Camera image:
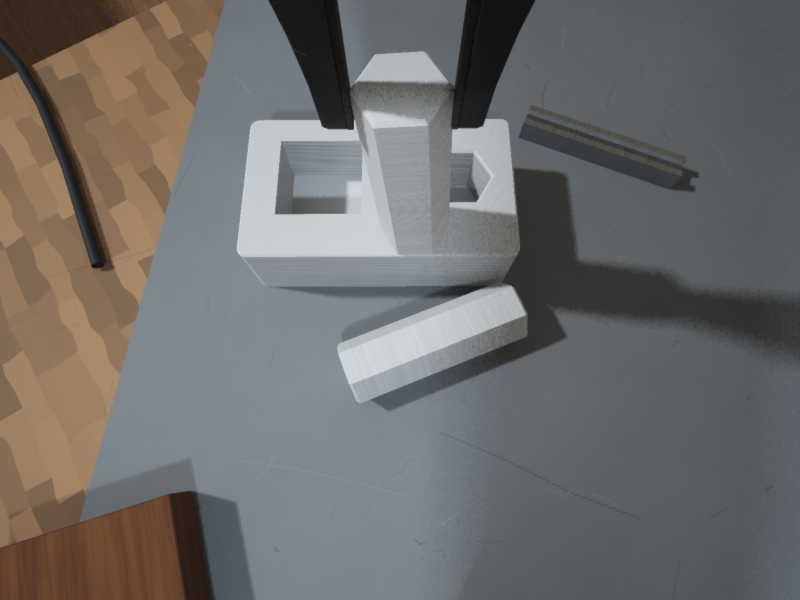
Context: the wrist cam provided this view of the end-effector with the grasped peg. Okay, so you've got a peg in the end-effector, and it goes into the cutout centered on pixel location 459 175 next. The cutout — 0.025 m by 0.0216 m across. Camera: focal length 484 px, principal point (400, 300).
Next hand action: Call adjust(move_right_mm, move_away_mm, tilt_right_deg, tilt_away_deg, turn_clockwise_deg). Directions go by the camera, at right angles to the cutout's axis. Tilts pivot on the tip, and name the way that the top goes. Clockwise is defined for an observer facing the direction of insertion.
adjust(13.7, 25.1, 4, 0, 0)
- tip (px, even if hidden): (415, 229)
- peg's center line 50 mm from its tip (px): (406, 143)
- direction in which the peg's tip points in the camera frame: [0.08, 0.32, 0.94]
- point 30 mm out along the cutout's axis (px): (469, 124)
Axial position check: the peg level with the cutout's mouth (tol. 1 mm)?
yes
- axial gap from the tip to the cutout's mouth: 0.001 m
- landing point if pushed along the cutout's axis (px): (414, 230)
